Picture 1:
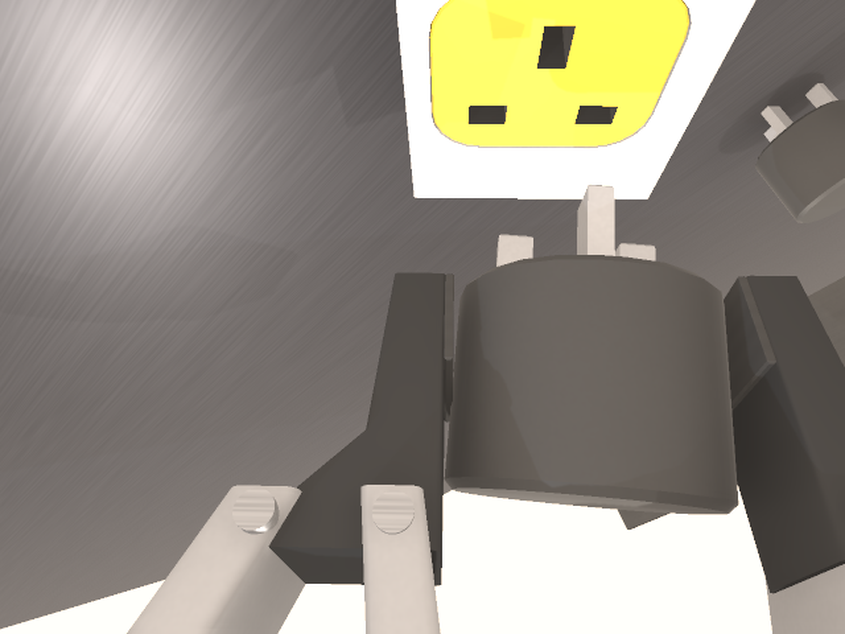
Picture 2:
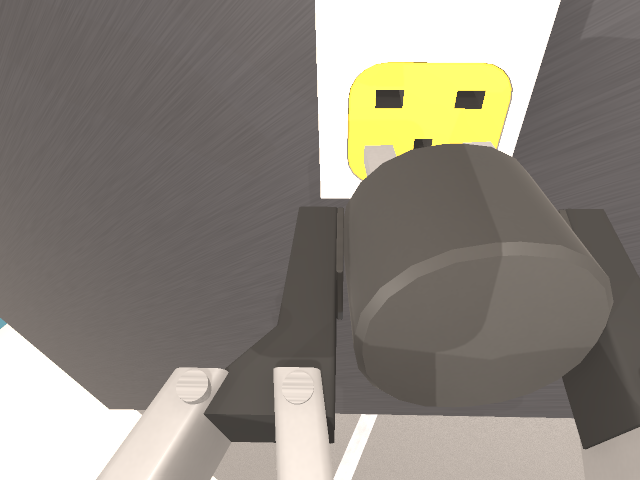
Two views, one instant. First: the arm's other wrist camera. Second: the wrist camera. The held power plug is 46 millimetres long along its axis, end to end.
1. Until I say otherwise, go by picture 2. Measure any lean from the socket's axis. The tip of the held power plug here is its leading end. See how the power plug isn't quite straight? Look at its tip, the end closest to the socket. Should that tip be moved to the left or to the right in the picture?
Right

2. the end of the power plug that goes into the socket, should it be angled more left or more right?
right

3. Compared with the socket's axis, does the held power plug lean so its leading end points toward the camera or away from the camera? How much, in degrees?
away, 3°

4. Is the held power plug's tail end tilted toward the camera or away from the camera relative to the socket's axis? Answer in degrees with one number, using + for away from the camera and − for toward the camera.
-3

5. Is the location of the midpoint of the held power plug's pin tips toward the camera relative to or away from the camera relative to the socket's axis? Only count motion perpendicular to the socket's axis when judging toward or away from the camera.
toward
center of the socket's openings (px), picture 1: (548, 80)
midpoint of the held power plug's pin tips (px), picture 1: (585, 219)
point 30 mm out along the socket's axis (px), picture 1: (558, 216)
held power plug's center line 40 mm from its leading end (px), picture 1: (582, 458)
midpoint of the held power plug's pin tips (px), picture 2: (421, 186)
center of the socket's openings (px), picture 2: (424, 130)
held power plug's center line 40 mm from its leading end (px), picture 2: (470, 313)
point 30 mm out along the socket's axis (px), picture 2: (441, 193)
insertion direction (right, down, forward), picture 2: [0.03, -0.67, 0.74]
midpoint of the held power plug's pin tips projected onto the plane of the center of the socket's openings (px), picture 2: (408, 125)
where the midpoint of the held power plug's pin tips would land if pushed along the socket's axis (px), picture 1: (572, 86)
